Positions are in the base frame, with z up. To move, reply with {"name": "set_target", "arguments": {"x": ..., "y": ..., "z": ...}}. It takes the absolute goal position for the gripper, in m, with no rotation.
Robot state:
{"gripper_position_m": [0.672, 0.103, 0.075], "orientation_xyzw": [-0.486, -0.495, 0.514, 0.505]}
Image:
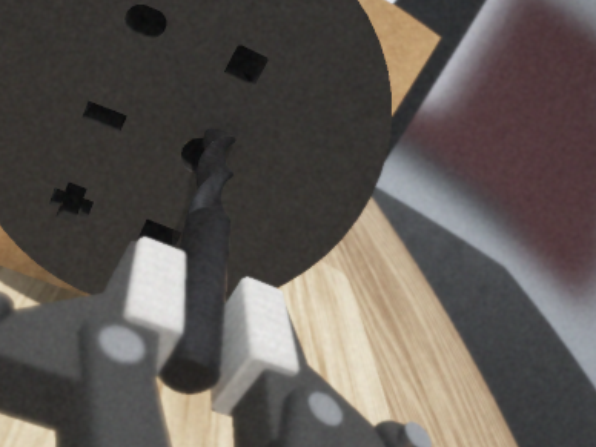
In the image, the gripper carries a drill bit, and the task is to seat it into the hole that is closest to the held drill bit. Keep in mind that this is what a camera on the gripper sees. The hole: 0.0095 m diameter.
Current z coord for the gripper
0.075 m
